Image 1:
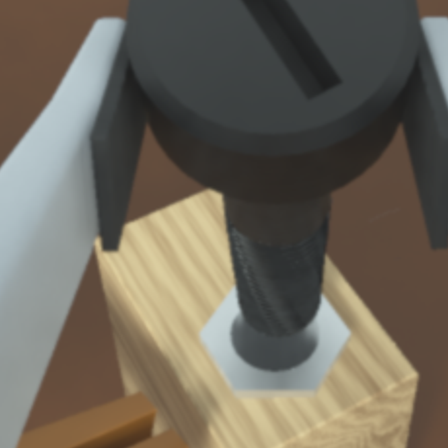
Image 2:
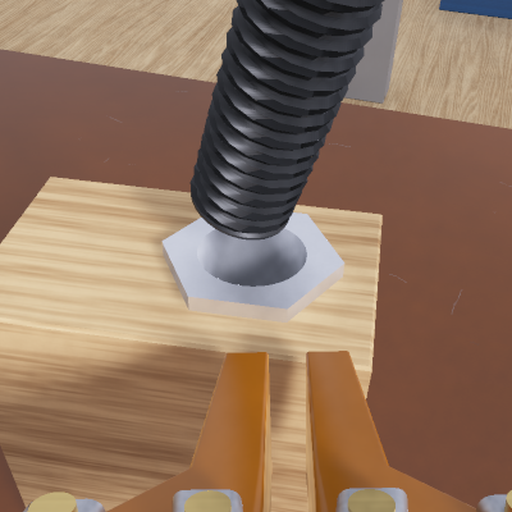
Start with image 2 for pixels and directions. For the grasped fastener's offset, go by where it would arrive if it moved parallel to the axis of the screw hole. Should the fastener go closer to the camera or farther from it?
Closer

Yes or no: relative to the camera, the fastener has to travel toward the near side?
Yes

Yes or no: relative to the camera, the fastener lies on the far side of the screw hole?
Yes

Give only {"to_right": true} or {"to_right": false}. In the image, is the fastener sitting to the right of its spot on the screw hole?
{"to_right": false}

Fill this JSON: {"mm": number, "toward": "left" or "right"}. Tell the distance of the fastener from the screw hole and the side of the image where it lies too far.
{"mm": 2.3, "toward": "left"}

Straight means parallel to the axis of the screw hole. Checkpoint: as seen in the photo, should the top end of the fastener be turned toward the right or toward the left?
left

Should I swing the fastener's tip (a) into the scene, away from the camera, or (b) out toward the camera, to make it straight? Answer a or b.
b

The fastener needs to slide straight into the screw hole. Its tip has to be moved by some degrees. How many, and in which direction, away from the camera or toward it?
13 degrees, toward the camera.

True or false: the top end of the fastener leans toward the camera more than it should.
True
